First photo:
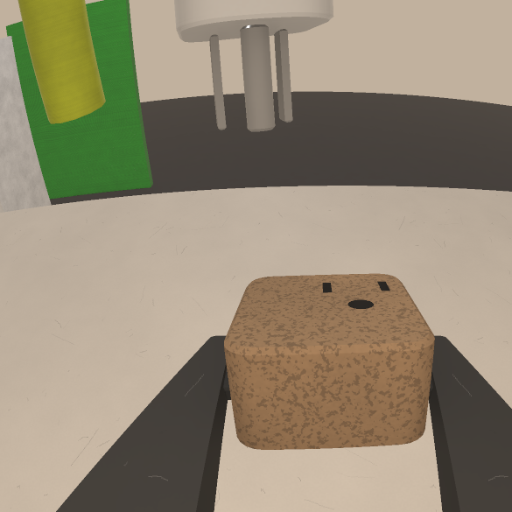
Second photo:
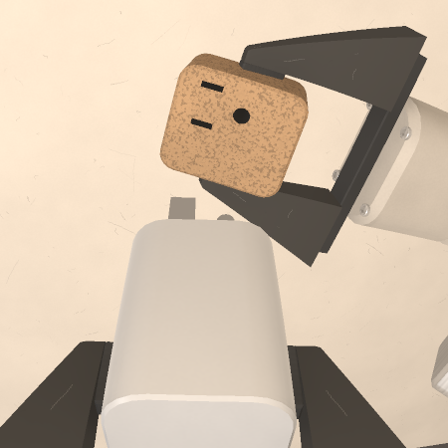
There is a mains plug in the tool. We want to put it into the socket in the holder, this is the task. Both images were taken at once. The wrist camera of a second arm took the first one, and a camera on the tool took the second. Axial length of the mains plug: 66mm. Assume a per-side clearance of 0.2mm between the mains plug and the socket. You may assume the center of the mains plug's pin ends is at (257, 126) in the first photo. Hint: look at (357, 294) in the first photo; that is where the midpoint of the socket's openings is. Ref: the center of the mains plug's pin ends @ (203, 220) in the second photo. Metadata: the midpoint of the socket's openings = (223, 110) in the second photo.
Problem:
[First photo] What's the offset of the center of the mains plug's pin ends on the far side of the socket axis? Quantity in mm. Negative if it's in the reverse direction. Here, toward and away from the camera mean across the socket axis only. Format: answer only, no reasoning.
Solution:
-4.4

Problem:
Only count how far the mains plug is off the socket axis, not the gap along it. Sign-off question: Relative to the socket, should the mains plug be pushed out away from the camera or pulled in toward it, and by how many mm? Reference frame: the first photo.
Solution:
Out away from the camera, 4.4 mm

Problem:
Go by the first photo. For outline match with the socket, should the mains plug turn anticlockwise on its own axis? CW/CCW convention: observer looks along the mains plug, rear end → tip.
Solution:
no

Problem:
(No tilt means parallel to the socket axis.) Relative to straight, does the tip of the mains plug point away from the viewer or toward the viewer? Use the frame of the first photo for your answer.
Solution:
away

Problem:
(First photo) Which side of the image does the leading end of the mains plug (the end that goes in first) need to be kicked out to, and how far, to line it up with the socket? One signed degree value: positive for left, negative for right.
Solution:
2°
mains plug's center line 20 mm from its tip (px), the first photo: (249, 21)
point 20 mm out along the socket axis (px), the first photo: (358, 200)
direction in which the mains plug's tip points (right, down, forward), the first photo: [0.04, 0.85, 0.52]
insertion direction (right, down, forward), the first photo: [0.02, 0.93, 0.38]
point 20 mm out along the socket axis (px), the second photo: (213, 131)
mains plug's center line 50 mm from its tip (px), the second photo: (199, 369)
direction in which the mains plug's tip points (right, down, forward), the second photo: [0.02, -0.70, 0.71]
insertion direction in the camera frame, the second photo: [0.16, -0.64, 0.75]
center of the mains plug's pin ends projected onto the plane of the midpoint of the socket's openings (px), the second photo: (220, 167)
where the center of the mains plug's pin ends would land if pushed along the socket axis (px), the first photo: (266, 304)
